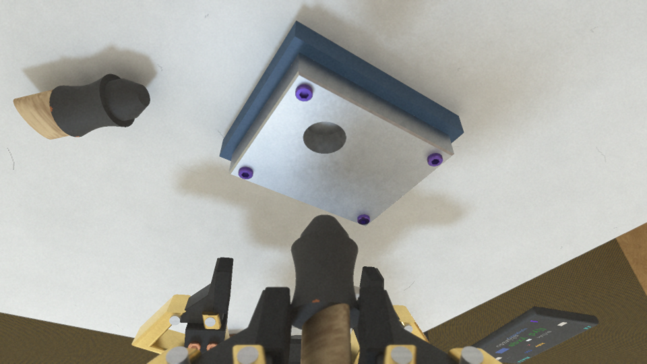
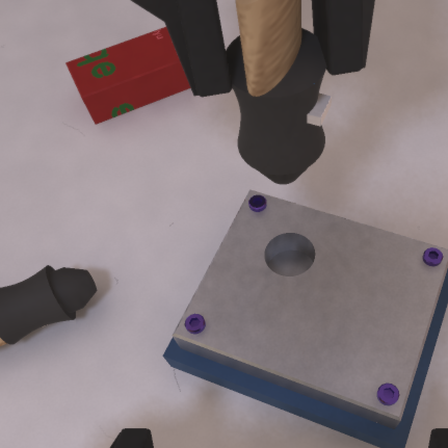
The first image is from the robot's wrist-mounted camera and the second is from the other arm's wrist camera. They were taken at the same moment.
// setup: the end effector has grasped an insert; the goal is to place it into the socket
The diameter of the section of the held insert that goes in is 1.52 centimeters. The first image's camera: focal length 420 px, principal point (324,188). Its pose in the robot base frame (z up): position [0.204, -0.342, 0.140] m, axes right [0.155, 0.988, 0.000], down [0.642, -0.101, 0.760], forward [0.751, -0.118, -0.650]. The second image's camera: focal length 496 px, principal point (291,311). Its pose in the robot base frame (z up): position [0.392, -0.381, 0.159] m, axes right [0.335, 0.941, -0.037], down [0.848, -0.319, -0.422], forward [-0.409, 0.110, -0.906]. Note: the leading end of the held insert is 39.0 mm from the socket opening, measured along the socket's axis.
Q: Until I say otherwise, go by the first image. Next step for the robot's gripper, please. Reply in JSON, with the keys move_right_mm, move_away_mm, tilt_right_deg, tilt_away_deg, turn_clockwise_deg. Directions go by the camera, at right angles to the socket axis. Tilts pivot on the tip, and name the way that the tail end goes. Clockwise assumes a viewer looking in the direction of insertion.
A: {"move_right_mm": 0.0, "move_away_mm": 0.0, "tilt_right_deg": 0, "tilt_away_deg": 0, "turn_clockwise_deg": 0}
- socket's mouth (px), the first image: (324,138)
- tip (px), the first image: (324,222)
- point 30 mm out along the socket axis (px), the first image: (324,200)
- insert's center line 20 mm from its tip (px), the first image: (324,278)
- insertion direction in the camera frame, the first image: [0.00, -0.76, 0.65]
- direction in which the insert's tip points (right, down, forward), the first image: [0.00, -0.76, 0.65]
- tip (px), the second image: (283,171)
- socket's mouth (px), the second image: (289,254)
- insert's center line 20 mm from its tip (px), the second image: (278,107)
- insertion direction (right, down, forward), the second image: [0.04, 0.42, 0.91]
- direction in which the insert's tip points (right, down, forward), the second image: [0.04, 0.42, 0.91]
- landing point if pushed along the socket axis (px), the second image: (289,254)
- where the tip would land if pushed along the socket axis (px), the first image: (324,138)
